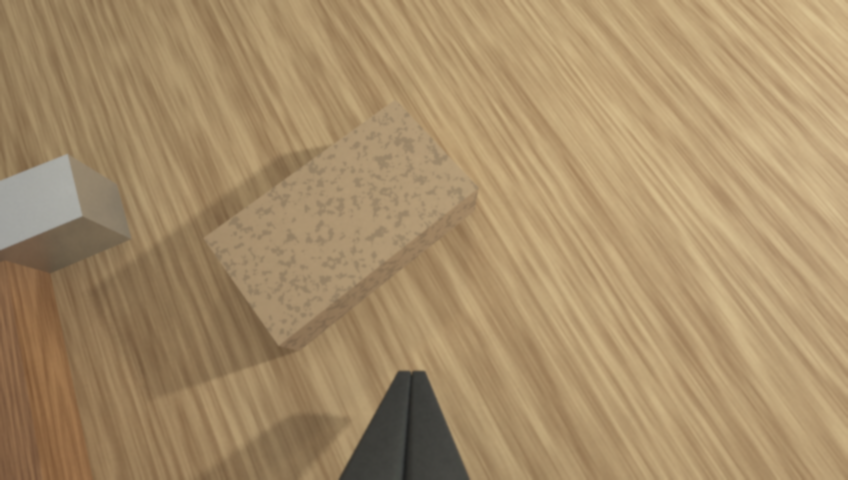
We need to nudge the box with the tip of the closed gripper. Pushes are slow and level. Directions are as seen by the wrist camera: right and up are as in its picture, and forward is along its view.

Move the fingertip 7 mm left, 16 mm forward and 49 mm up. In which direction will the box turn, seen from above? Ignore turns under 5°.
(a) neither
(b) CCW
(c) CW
b

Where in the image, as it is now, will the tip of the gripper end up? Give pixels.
[394, 225]

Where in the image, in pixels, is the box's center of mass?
[348, 223]

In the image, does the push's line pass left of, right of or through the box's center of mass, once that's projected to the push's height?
Right of it

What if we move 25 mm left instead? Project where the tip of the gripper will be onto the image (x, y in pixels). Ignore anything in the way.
[333, 379]

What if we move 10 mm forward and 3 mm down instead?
[412, 378]
